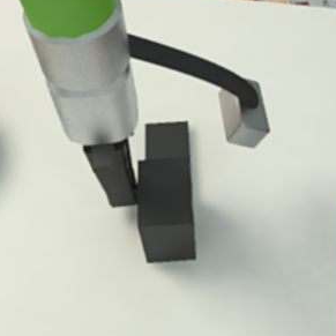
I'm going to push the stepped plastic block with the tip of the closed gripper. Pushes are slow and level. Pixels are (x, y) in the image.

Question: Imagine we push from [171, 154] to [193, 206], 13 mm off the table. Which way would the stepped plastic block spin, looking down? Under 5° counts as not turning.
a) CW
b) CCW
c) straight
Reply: a
